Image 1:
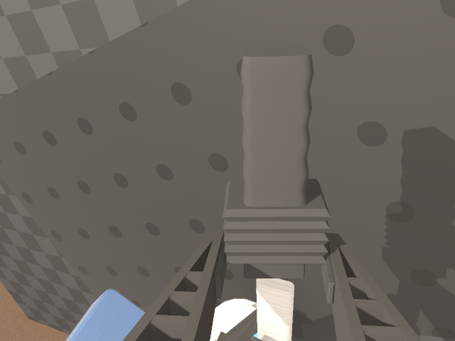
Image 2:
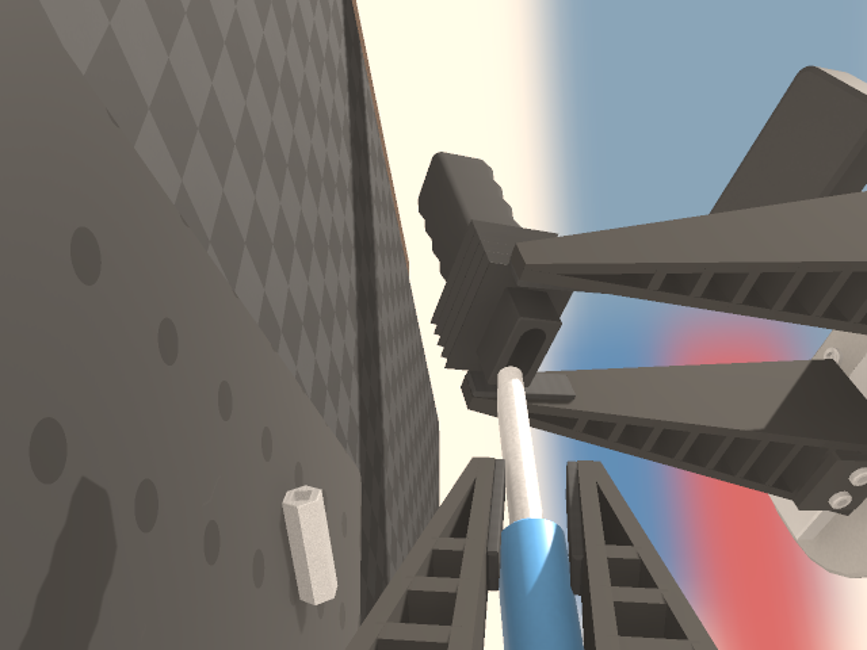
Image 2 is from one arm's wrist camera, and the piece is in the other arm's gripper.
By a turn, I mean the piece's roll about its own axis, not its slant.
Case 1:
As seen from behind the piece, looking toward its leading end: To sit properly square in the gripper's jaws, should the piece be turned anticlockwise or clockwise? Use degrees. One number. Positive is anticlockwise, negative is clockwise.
-3
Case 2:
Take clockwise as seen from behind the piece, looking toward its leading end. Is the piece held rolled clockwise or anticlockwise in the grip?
anticlockwise
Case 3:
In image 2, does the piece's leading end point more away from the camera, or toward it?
toward
